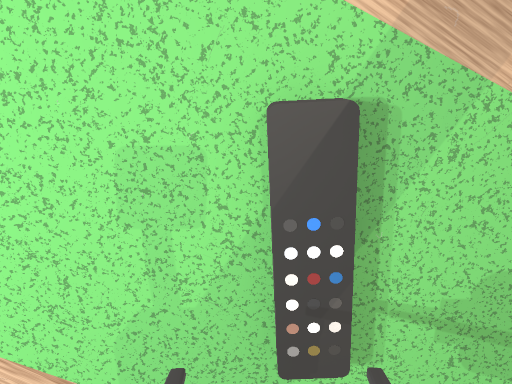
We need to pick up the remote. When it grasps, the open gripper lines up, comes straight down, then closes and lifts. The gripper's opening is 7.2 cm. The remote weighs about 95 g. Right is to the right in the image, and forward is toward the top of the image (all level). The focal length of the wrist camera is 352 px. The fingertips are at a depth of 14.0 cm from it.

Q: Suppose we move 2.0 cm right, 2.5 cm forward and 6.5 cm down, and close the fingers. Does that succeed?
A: Yes.
